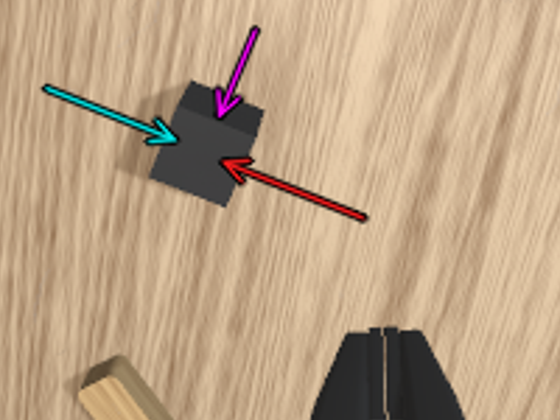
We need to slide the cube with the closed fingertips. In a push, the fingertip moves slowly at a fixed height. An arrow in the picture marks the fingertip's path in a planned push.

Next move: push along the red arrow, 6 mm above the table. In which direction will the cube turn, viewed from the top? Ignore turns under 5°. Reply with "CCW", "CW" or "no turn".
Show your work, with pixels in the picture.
The push goes from [363, 218] to [224, 162].
In the picture, it goes mostly left.
The center of mass is at [208, 142]. Projected to the push's height, it's at [211, 134].
The push's line passes below the center of mass.
Pushing left, below the center of mass, turns it clockwise.
Answer: CW
